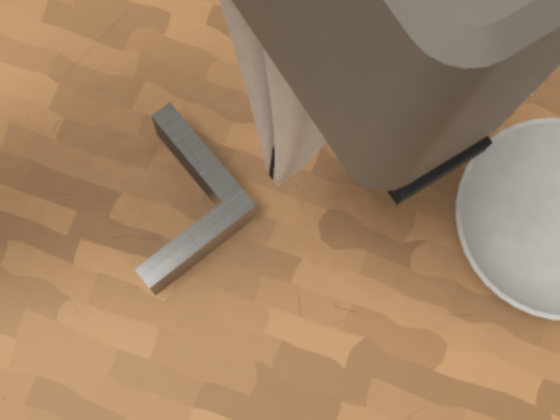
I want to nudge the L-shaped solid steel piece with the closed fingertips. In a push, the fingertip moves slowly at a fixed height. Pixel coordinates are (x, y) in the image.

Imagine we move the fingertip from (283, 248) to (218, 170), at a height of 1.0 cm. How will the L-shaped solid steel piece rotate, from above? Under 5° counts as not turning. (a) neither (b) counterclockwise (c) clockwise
b
